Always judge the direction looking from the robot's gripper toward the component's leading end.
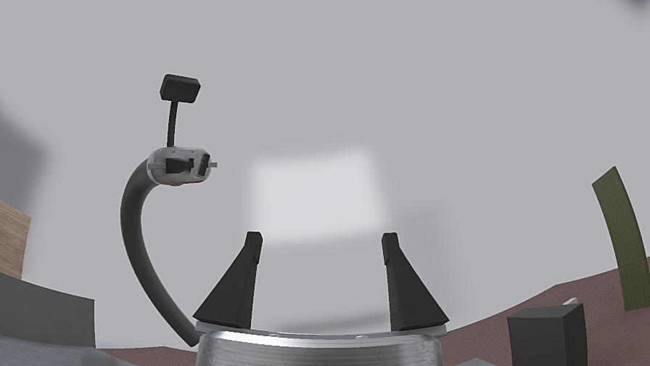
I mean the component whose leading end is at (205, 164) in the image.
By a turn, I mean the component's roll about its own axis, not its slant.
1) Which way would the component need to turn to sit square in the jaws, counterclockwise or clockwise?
Clockwise
